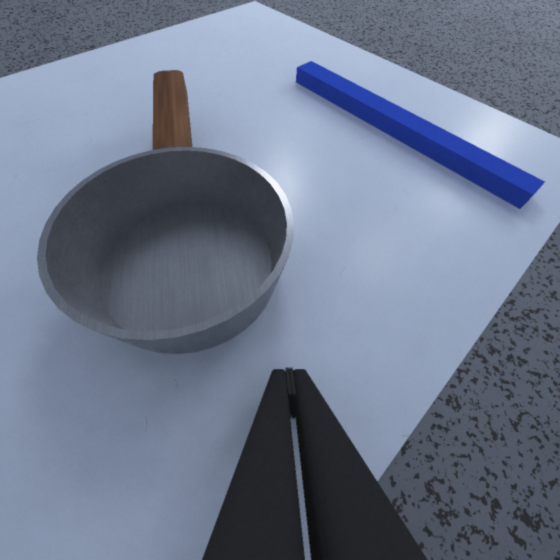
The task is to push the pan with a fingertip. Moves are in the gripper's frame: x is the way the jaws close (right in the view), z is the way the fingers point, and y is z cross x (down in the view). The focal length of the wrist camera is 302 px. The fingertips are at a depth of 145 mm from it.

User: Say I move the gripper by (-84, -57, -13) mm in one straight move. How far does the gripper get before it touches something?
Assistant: About 36 mm

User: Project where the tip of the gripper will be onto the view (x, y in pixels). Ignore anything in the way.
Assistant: (74, 263)

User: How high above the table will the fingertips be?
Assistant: 55 mm
